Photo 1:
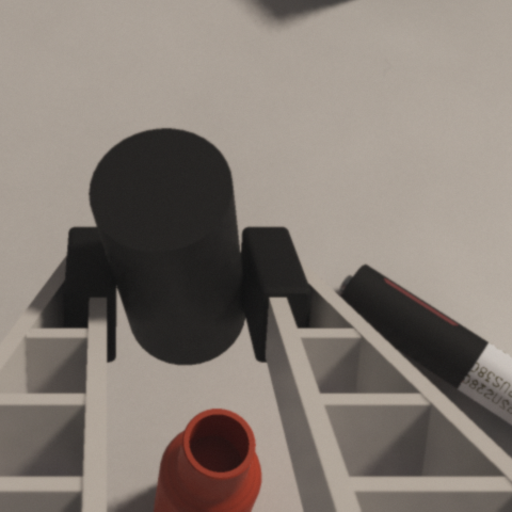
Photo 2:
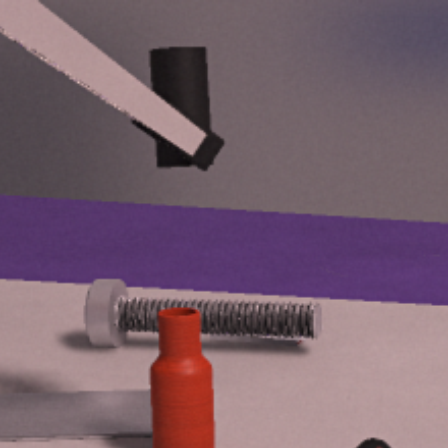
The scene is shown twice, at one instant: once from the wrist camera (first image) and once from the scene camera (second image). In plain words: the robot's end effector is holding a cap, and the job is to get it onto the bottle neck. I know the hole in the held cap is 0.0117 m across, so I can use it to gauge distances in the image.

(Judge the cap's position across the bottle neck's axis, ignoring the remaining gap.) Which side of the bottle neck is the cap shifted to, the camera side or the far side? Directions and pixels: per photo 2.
The far side, 8 mm.

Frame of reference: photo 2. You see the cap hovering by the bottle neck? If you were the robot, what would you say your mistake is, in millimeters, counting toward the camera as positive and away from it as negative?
-8 mm

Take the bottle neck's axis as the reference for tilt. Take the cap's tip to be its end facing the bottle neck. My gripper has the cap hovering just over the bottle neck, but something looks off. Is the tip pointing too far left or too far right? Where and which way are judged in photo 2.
Too far right.

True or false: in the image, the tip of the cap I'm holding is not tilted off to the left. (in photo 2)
True

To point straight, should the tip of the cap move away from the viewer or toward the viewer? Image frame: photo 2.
away
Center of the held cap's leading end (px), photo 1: (187, 311)
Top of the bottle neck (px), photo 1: (219, 442)
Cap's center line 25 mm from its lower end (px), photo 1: (164, 207)
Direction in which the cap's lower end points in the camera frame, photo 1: [0.15, 0.49, 0.86]
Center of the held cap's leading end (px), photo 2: (185, 166)
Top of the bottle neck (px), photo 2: (178, 312)
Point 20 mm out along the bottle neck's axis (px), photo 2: (175, 234)
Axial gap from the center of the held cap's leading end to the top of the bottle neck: 36 mm
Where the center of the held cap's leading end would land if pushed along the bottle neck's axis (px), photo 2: (190, 304)
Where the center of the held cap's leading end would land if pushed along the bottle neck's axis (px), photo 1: (171, 412)
